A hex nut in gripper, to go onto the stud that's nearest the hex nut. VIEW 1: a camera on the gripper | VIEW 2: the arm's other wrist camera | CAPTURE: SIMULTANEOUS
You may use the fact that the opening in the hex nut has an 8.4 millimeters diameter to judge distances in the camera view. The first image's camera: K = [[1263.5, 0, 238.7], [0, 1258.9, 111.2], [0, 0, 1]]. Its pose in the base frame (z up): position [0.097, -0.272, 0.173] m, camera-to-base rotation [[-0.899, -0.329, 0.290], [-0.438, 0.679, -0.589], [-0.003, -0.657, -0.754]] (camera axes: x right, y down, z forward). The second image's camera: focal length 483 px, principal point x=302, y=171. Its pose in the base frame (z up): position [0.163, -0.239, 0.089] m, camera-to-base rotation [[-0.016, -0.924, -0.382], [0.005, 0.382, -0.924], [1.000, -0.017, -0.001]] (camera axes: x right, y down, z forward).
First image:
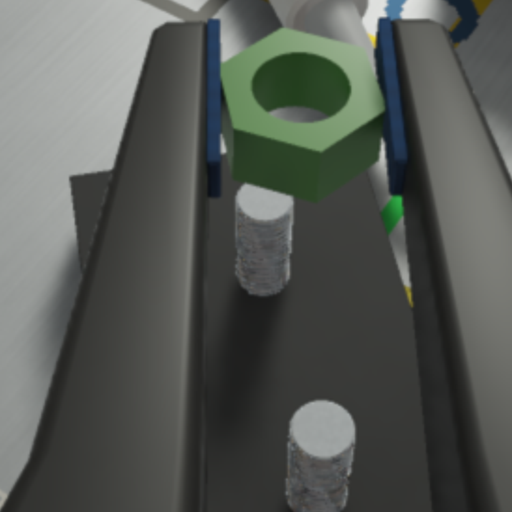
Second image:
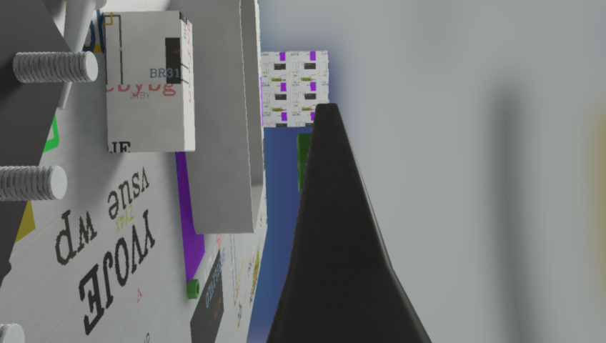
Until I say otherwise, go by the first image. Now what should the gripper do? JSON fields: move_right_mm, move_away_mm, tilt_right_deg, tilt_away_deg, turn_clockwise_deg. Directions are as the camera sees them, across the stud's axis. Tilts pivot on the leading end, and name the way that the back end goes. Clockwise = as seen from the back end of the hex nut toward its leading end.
{"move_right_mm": 4.8, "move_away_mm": 0.4, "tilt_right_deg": -1, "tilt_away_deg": -2, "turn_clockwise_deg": 0}
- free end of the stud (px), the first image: x=322, y=429
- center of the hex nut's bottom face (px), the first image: x=297, y=141
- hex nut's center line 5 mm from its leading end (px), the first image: x=300, y=101
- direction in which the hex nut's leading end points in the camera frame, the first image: [-0.01, 0.69, 0.73]
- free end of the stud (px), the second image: x=59, y=182
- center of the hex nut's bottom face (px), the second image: x=298, y=164
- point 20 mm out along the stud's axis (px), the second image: x=147, y=181
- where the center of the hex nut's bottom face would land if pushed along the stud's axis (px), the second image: x=50, y=168
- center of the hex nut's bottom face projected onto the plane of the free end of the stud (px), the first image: x=283, y=428
